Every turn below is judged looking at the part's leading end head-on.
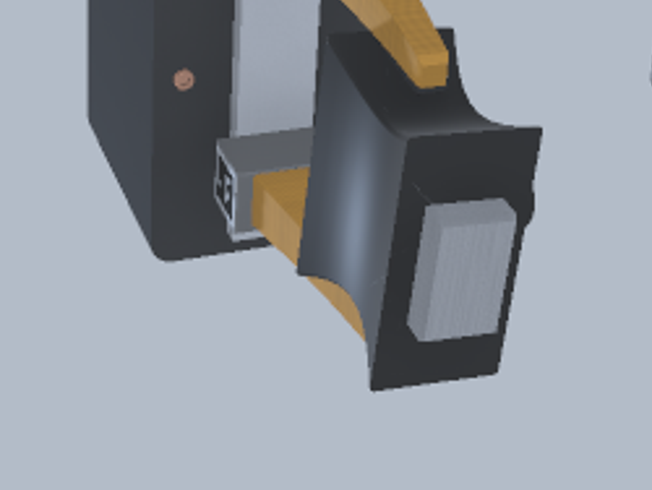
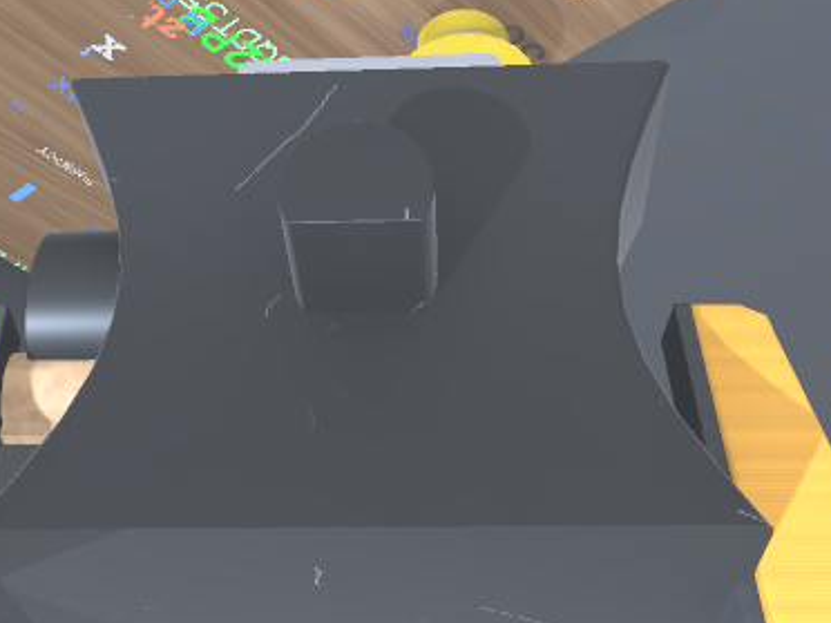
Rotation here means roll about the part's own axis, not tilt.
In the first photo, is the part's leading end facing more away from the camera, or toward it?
Toward
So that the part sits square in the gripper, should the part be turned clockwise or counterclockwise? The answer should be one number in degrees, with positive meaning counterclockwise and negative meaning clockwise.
+4
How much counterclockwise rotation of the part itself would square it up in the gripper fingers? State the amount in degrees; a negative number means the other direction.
+4
